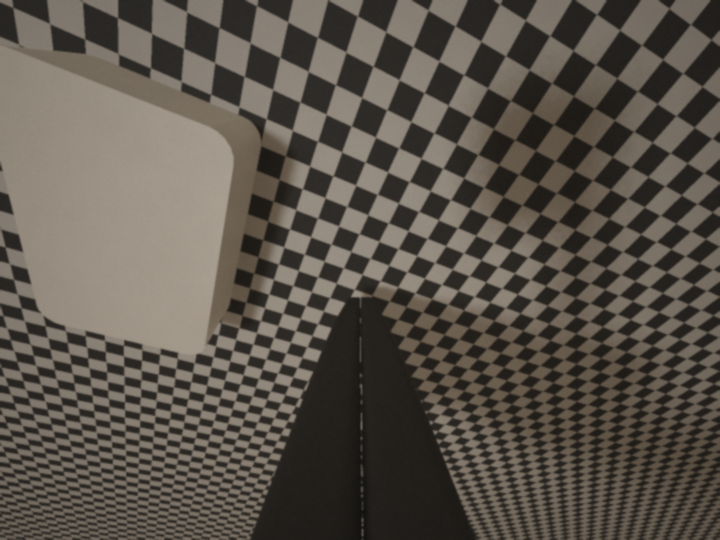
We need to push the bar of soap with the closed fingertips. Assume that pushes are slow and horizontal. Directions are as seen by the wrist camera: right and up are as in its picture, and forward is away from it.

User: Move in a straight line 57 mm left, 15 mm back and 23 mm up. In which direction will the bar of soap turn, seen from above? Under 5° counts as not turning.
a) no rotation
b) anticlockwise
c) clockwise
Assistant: a
